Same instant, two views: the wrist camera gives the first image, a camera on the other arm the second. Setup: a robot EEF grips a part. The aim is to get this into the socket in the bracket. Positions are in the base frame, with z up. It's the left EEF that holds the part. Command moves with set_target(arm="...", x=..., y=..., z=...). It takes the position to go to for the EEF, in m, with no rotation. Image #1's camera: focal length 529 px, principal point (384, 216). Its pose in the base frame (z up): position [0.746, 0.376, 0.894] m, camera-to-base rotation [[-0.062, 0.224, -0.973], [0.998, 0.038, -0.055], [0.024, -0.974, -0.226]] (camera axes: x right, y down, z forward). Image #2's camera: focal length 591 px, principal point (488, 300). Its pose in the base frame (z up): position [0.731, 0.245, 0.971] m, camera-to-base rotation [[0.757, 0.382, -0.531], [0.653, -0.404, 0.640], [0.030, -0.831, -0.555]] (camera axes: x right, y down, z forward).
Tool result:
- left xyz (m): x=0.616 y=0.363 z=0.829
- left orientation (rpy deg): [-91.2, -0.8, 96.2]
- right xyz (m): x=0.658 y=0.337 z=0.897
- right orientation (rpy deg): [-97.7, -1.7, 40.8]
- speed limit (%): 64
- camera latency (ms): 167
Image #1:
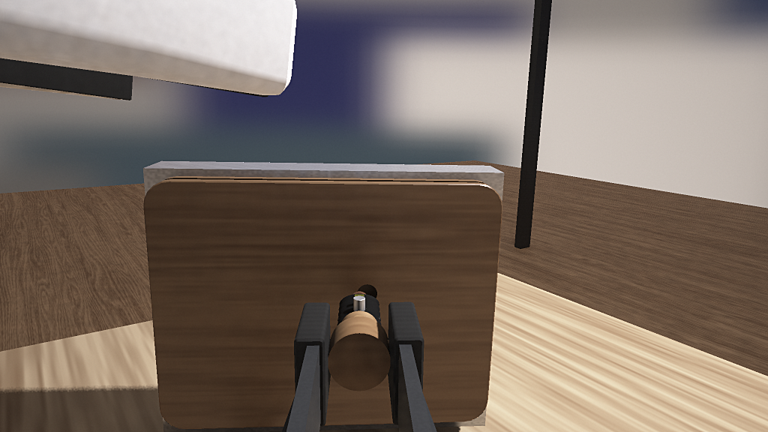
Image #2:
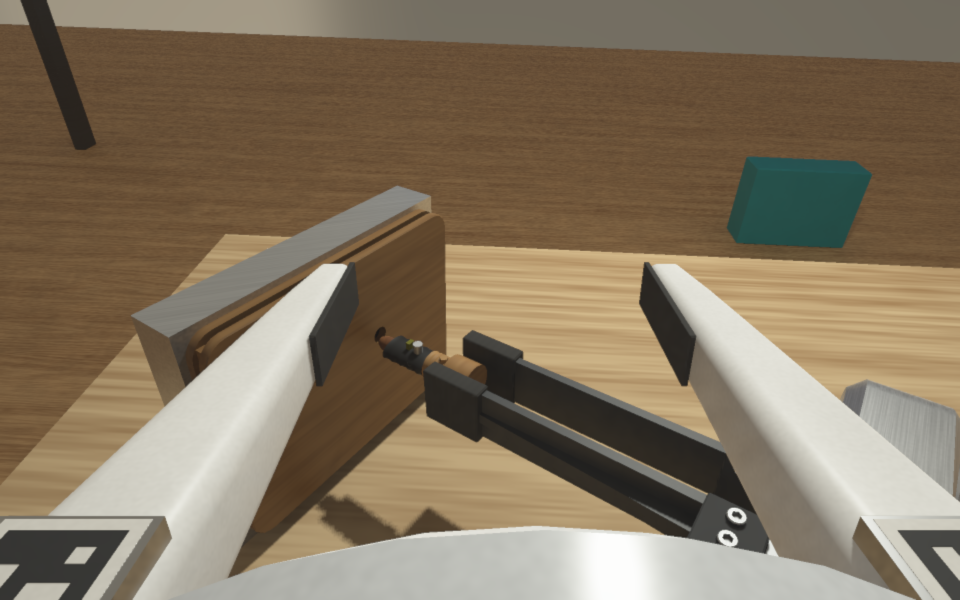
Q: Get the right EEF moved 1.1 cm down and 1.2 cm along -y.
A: set_target(arm="right", x=0.658, y=0.325, z=0.886)
